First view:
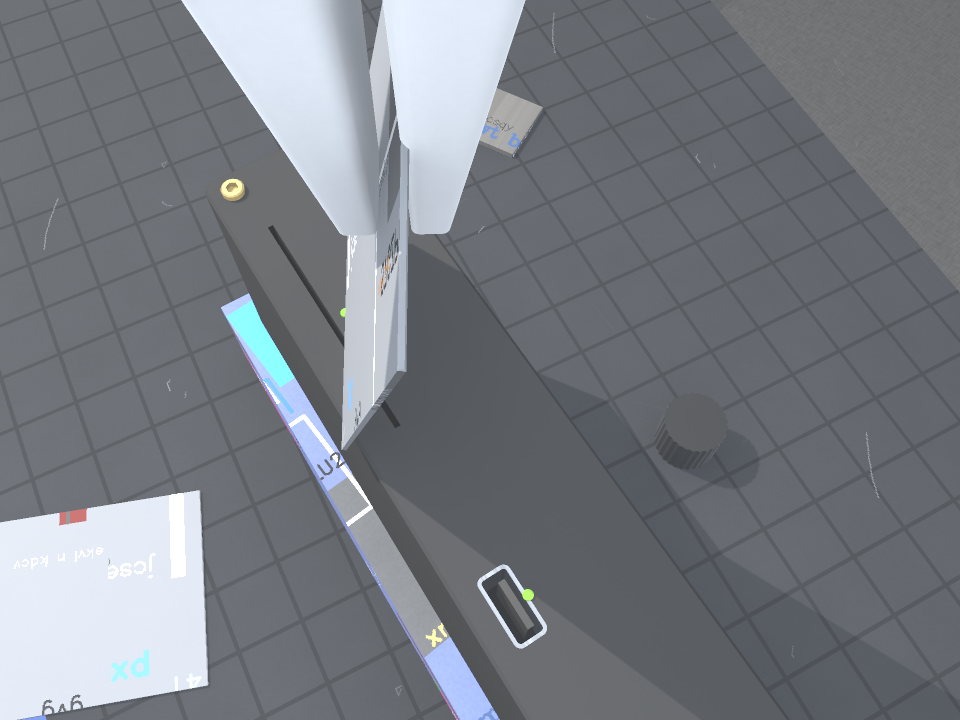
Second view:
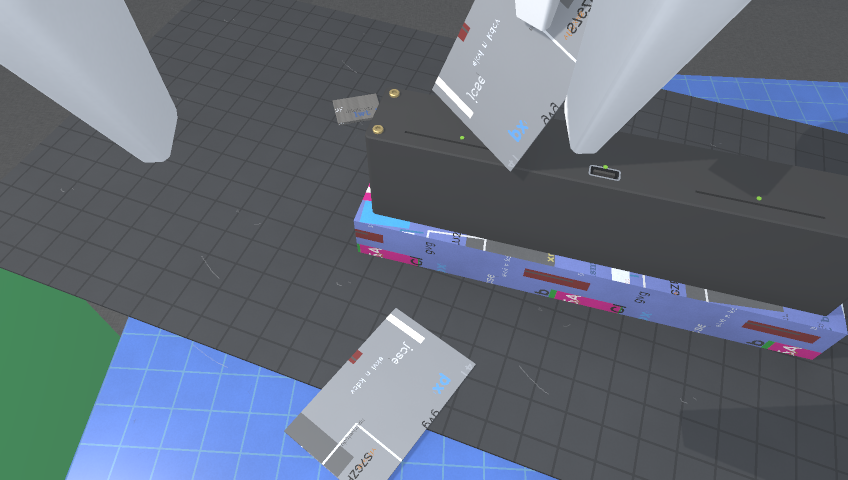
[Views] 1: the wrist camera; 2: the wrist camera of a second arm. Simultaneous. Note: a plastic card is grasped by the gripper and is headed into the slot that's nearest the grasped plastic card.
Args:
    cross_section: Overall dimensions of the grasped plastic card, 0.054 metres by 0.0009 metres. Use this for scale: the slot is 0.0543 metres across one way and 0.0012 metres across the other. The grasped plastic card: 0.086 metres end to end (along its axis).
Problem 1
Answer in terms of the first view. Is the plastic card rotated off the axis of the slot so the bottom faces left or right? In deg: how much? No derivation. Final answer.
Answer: 7° left

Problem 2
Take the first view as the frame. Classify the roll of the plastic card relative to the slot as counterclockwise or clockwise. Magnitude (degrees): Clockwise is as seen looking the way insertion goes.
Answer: 31° clockwise

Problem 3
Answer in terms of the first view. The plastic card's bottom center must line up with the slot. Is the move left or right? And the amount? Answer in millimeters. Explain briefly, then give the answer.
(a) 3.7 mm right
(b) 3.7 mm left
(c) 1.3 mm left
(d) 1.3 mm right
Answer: Bottom at [347, 311], slot at [330, 321]
Gap along the axis ≈ 7.1 mm
Pushed straight in, it lands at [351, 328]
Its miss has a component of 18.4 px right
Scale that way ≈ 4.98 px/mm
Offset = 18.4 / 4.98 = 3.7 mm
Final answer: b

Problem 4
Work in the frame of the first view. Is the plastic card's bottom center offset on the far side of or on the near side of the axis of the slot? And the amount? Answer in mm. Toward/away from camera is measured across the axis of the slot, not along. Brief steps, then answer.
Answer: The first view: bottom at [347, 311], slot at [330, 321]
The second view: bottom at [470, 129], slot at [460, 143]
Let g be the gap along the axis, d the offset away from the first view's camera, and s the offset to the right in the first view
s ≈ 3.7 mm
In the first view it looks 0.9 mm out along the axis: 0.49 g + 0.87 d - 0.02 s = 0.9
In the second view it looks 6.5 mm out along the axis: 0.7 g + 0.3 d + 0.65 s = 6.5
Solving: g = 7.1 mm, d = -2.9 mm
Final answer: 2.9 mm to the near side

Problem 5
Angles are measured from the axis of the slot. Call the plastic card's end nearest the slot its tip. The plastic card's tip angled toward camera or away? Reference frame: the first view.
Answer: away

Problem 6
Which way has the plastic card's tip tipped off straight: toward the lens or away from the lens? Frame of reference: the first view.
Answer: Away from the lens, by 17°.
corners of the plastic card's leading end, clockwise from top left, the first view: [348, 187], [353, 187], [346, 443], [341, 442]
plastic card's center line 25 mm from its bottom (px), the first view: [357, 276]
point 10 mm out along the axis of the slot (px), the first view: [323, 296]
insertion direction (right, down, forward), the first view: [-0.01, 0.44, 0.90]
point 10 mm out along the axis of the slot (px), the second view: [461, 127]
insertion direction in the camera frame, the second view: [-0.02, 0.57, 0.82]
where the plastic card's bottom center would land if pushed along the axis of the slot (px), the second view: [469, 140]
